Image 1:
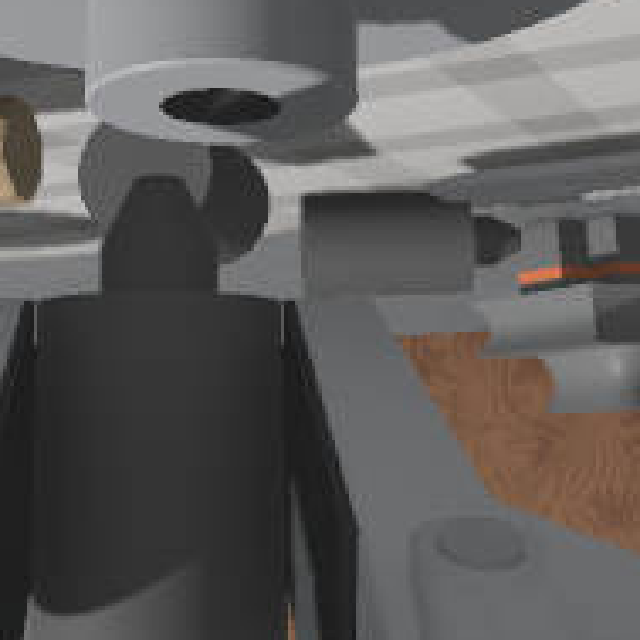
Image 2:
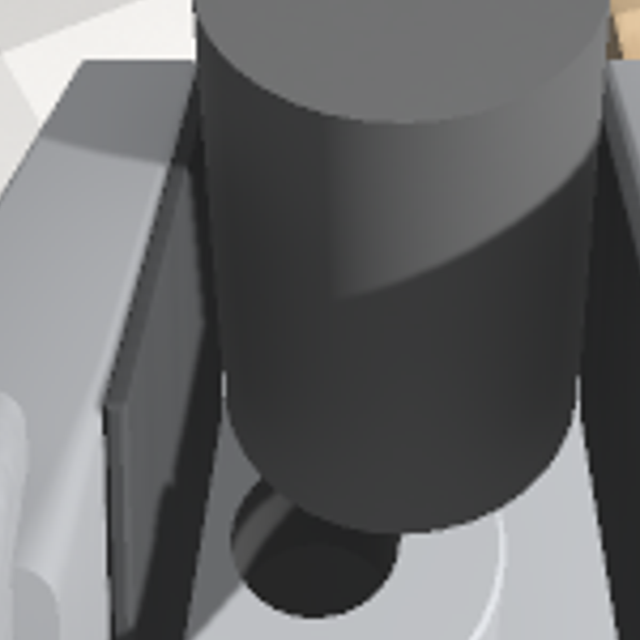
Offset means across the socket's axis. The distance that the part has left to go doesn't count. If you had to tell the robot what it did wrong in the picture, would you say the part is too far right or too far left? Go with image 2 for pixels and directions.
I'd say it's too far right.

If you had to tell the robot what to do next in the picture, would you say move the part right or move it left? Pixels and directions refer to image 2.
I'd say move it left.

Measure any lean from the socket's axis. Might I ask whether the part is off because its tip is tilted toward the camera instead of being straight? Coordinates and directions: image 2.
Yes
